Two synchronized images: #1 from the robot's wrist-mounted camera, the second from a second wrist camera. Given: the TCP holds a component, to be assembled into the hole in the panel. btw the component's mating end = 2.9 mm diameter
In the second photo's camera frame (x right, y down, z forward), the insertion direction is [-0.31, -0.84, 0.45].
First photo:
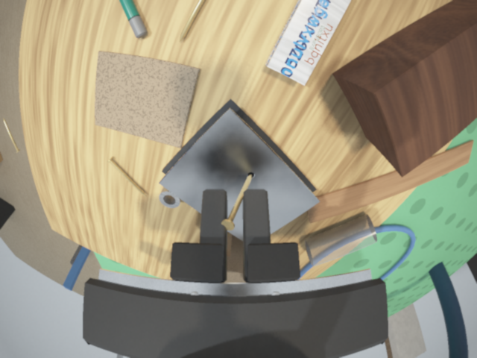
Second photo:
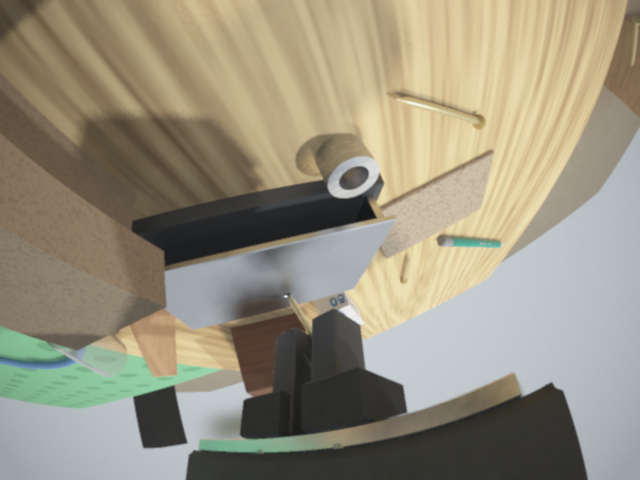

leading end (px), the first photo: (251, 174)
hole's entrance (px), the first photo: (250, 175)
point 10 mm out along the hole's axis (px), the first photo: (252, 184)
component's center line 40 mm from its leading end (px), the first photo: (230, 219)
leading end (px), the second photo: (288, 295)
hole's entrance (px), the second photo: (287, 295)
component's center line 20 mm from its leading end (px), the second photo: (310, 330)
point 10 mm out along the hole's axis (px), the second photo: (293, 315)
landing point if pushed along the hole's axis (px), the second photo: (288, 295)
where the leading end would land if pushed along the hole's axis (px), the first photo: (251, 174)
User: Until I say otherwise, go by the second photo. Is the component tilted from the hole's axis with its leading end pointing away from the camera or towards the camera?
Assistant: away
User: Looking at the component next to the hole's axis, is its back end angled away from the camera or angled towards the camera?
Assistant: towards
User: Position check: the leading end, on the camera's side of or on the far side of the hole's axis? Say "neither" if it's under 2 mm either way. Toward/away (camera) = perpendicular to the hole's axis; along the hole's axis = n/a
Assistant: neither
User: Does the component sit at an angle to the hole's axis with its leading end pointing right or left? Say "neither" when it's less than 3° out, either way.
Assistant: left
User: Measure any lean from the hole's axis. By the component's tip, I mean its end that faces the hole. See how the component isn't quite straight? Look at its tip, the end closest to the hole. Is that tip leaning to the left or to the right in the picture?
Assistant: Left
